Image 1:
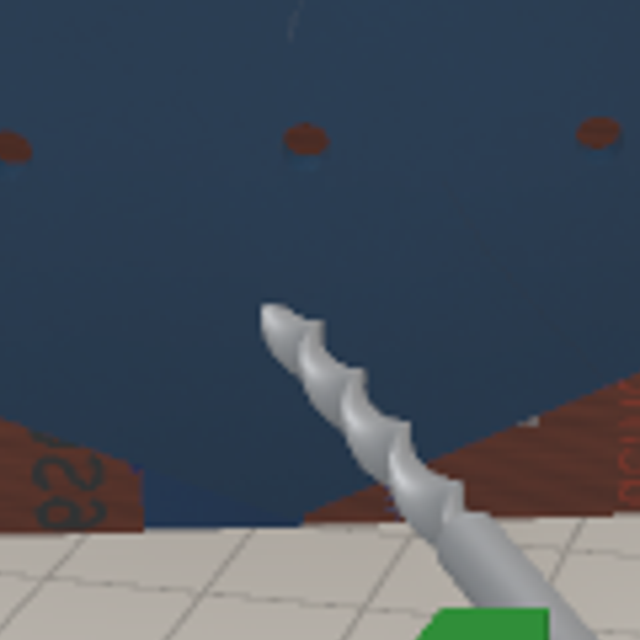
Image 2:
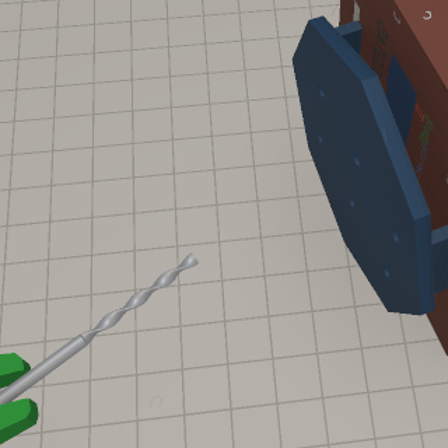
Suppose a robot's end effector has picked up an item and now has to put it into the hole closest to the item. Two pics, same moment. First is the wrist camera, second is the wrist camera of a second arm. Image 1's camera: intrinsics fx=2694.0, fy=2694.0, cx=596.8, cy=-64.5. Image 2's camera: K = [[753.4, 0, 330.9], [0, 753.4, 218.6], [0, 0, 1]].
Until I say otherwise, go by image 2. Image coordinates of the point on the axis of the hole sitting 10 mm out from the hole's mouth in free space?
(317, 214)

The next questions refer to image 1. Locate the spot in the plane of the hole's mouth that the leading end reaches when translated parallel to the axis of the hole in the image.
(312, 110)

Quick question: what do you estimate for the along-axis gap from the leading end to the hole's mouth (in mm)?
44 mm

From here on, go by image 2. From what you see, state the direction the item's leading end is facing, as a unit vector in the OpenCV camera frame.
[0.75, -0.58, 0.32]

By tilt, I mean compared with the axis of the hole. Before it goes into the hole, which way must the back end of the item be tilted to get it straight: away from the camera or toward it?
The back end must be tilted 8° away from the camera.

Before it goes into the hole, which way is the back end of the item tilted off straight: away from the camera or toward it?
The back end is tilted 8° toward the camera.

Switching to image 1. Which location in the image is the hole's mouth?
(305, 147)

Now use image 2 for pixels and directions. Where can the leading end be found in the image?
(195, 257)

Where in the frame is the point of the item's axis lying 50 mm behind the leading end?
(21, 385)

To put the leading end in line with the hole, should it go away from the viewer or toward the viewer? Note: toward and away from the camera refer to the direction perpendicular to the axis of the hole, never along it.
away

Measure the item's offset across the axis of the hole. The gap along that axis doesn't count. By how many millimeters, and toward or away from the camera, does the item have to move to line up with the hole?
3 mm away from the camera.

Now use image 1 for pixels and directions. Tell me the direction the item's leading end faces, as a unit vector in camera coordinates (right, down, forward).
[-0.37, -0.19, 0.91]

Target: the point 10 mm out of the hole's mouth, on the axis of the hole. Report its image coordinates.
(299, 188)

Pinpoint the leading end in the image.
(284, 321)

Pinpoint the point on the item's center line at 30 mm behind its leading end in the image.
(447, 518)

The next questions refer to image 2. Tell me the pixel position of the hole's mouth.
(351, 202)

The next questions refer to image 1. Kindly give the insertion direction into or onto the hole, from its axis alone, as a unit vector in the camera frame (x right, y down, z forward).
[-0.06, -0.22, 0.97]

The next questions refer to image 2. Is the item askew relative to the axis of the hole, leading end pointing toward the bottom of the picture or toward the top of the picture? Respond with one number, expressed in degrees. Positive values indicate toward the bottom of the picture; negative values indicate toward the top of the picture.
-16

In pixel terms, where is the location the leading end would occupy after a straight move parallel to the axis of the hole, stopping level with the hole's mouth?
(353, 199)
